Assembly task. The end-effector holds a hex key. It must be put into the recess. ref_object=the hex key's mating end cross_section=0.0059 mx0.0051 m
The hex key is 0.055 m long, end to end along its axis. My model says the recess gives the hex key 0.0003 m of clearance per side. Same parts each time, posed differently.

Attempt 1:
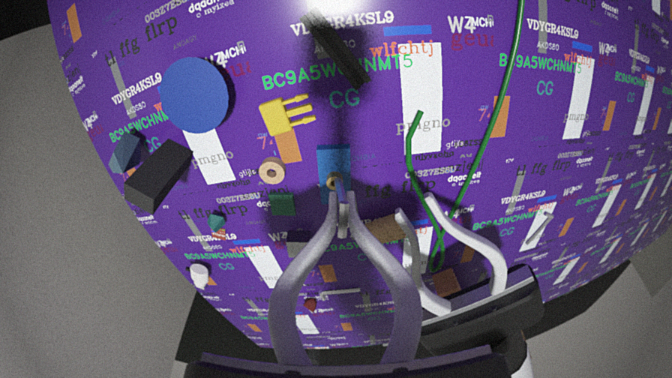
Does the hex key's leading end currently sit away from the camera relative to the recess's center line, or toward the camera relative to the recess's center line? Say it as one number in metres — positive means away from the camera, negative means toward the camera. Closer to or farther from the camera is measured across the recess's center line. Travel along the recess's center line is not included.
-0.0038
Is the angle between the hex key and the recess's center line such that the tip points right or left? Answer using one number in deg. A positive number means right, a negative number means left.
-3
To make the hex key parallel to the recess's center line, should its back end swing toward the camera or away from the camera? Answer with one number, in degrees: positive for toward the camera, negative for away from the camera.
-18
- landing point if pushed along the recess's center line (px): (337, 179)
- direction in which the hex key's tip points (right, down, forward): [-0.06, -0.32, 0.95]

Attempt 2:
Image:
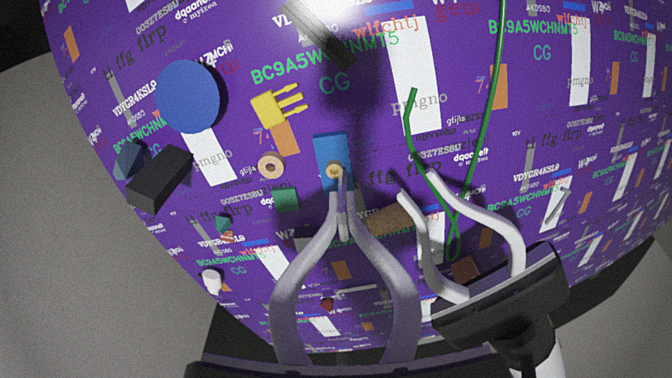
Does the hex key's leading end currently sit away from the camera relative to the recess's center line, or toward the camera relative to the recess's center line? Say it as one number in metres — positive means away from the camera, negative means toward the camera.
0.0002
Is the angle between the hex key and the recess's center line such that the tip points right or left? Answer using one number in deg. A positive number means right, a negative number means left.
2
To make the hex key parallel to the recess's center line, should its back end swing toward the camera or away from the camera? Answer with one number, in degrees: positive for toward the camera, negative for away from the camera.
-5
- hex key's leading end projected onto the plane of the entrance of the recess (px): (342, 172)
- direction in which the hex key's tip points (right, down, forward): [0.04, -0.51, 0.86]

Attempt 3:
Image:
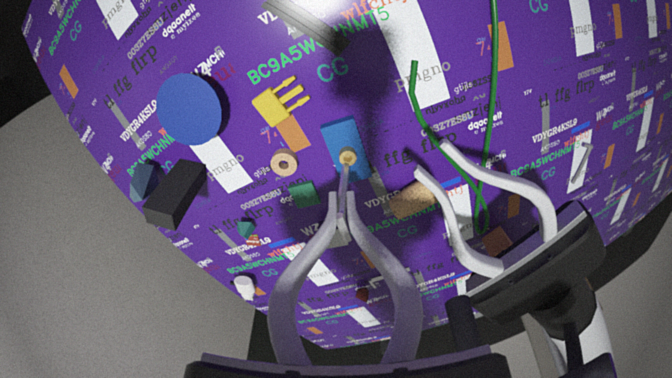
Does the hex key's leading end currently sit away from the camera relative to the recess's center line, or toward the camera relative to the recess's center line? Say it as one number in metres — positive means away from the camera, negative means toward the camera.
0.0052
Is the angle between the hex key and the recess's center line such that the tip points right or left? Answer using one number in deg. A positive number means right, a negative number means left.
6
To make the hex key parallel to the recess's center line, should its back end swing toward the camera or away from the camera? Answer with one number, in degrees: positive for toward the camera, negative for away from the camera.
2
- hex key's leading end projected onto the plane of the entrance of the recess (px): (345, 165)
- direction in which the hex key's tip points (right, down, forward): [0.09, -0.64, 0.76]

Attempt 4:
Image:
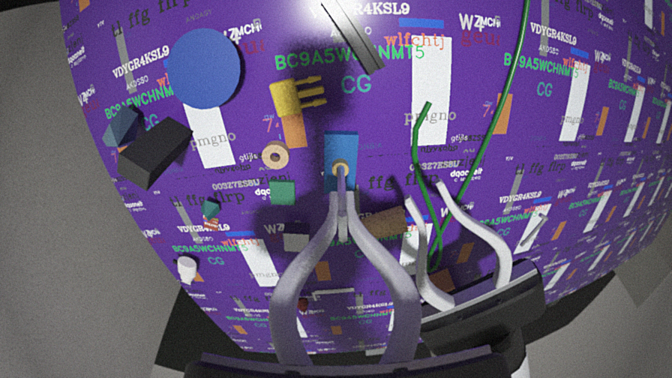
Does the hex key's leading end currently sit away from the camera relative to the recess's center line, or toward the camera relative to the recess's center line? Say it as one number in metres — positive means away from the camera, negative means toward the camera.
-0.0027
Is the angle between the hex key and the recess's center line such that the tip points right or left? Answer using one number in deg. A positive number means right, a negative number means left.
2
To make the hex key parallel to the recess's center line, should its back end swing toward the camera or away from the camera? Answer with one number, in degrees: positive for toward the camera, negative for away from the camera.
2
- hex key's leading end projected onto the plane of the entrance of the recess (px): (340, 167)
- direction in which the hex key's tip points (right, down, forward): [0.00, -0.60, 0.80]

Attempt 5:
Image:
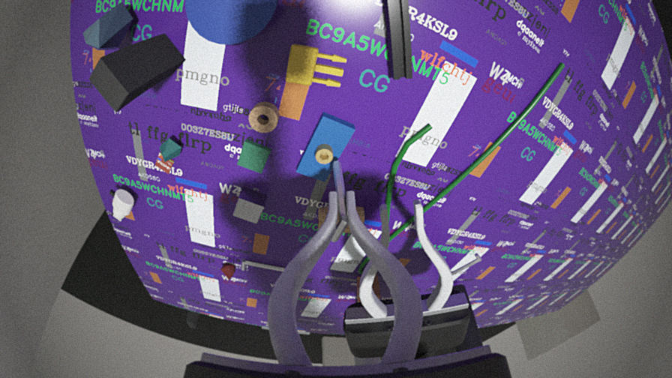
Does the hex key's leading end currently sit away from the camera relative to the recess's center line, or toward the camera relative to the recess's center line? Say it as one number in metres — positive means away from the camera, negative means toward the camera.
0.0048
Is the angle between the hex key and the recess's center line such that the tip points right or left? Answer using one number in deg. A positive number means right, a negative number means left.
-3
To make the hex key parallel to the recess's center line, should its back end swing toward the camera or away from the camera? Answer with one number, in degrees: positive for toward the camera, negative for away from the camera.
5
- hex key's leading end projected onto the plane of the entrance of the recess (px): (336, 162)
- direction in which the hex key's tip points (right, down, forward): [-0.08, -0.71, 0.70]

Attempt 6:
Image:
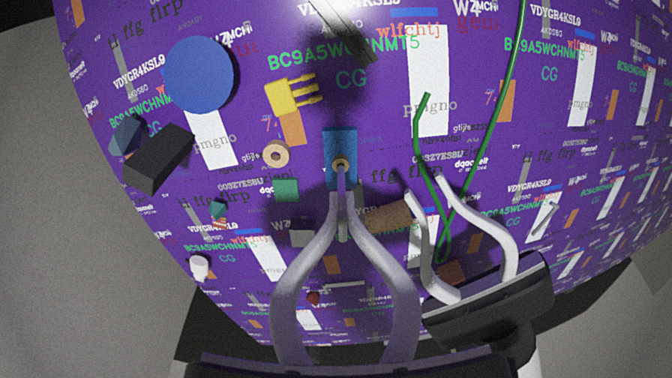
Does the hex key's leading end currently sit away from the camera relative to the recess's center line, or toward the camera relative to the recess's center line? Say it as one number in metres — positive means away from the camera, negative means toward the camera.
0.0000
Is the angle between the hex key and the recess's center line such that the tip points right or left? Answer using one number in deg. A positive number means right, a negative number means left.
0
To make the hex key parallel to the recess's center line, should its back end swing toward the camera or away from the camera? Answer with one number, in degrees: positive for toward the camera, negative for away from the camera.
0
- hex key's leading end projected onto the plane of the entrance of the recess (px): (340, 166)
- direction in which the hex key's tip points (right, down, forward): [0.00, -0.60, 0.80]
